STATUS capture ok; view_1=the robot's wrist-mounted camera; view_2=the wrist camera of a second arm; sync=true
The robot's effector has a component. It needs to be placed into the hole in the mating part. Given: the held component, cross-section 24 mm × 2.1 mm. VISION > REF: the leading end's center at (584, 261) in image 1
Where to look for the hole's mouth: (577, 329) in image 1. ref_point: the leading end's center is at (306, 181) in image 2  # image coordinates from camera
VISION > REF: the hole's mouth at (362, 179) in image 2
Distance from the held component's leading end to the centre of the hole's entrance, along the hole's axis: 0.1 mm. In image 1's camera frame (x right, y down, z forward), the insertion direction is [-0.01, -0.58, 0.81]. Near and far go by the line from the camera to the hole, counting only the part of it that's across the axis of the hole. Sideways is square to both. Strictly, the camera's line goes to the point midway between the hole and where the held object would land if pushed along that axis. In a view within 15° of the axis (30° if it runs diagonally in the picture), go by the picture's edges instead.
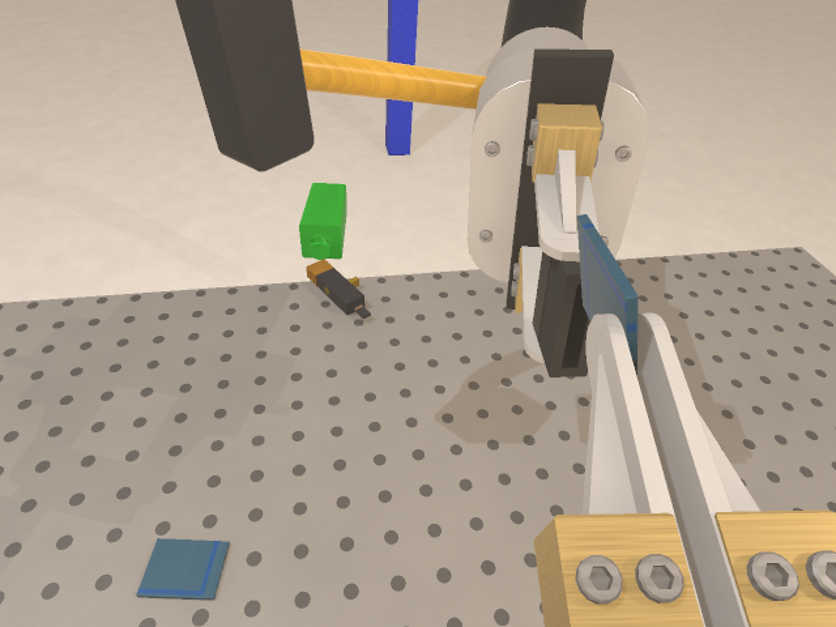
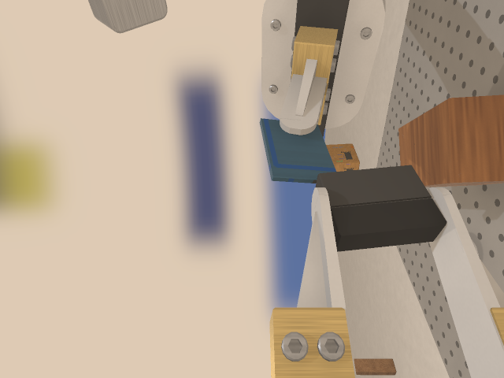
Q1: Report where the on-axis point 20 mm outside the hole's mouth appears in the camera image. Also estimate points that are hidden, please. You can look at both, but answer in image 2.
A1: (344, 141)
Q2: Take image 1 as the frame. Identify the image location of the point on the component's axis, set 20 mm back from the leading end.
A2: (611, 312)
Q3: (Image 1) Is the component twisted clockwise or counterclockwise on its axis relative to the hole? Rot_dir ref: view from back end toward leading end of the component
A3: Counterclockwise
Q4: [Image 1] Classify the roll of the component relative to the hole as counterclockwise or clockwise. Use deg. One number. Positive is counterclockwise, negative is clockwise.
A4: 13
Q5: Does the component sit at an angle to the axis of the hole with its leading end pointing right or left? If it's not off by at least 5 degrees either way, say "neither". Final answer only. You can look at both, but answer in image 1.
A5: neither
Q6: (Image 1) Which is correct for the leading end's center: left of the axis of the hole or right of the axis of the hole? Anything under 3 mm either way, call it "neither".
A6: Right
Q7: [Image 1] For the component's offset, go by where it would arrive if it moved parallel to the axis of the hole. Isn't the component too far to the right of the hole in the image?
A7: Yes
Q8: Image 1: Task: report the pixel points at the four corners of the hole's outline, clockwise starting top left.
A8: (577, 284), (595, 284), (577, 368), (561, 368)
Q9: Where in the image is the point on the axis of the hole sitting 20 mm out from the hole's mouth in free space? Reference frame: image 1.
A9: (600, 384)
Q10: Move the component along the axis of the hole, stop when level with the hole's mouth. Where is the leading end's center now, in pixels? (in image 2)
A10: (306, 181)
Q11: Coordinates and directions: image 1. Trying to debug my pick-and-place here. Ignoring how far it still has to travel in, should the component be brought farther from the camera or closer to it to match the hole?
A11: Farther
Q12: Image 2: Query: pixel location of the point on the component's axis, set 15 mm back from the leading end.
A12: (297, 151)
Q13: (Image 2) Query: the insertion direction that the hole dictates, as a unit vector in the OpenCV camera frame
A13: [0.11, 0.75, -0.66]
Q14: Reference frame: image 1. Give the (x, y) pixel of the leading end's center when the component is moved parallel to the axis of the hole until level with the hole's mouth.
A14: (584, 261)
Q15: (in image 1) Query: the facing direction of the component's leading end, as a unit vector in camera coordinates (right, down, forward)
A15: [-0.01, -0.58, 0.81]
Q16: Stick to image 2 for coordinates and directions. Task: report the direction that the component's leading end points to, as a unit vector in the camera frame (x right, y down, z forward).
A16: [0.11, 0.75, -0.66]
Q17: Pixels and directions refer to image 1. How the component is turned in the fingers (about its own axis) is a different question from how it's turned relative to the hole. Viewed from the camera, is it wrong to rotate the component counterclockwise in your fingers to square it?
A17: Yes
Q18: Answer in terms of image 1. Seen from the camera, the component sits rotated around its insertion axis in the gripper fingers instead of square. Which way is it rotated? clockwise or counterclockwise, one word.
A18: counterclockwise
